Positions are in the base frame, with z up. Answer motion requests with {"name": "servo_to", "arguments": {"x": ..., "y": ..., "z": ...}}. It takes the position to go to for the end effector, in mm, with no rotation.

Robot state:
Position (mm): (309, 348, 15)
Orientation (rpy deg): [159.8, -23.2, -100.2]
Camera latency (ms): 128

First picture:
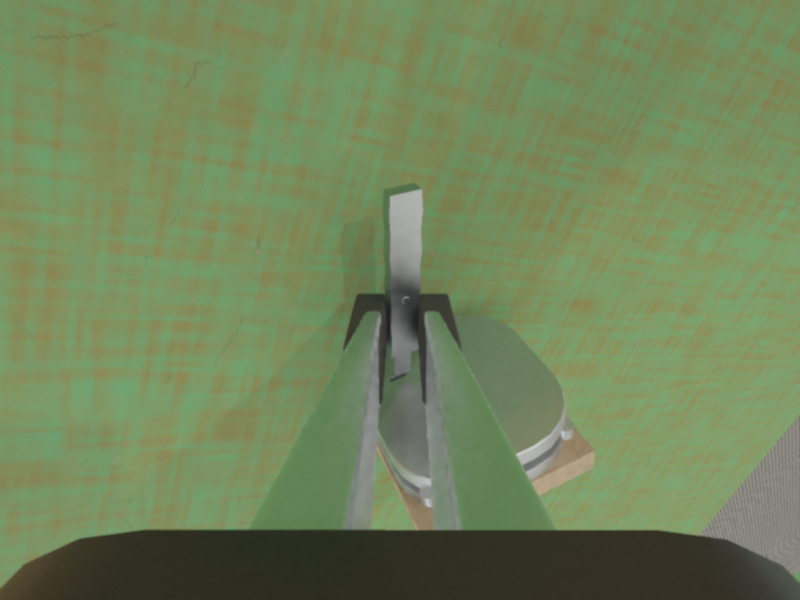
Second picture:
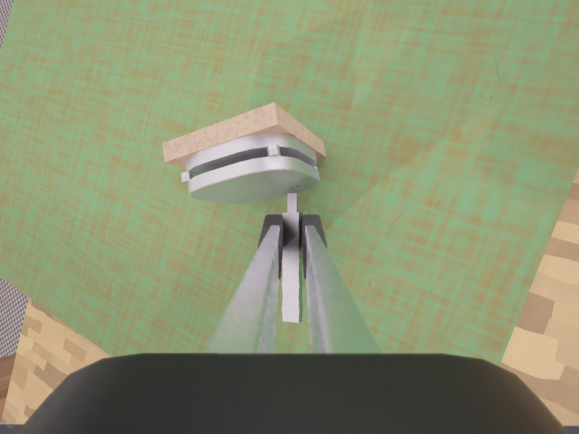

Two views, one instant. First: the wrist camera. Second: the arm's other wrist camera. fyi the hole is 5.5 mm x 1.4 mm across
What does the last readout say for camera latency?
128 ms
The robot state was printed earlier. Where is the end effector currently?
(309, 348, 15)
